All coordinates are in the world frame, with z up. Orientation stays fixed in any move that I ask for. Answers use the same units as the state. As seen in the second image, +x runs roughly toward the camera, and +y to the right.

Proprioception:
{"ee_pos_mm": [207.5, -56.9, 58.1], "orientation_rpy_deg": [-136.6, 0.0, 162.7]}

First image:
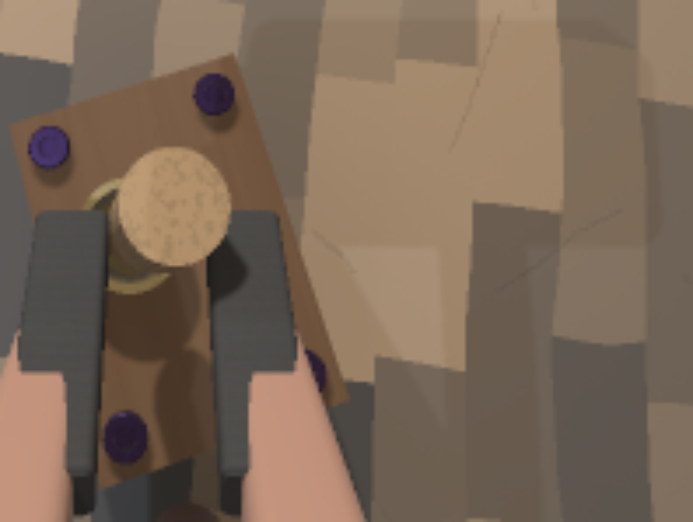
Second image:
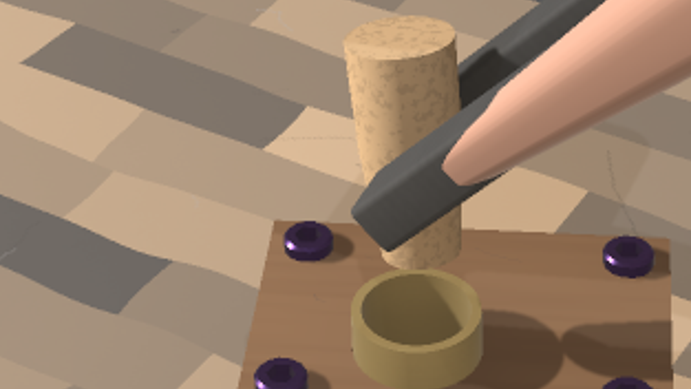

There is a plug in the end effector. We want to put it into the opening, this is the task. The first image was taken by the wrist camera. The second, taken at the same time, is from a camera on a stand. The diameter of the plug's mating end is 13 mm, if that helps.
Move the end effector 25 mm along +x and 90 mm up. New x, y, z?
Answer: [232.5, -56.9, 148.1]
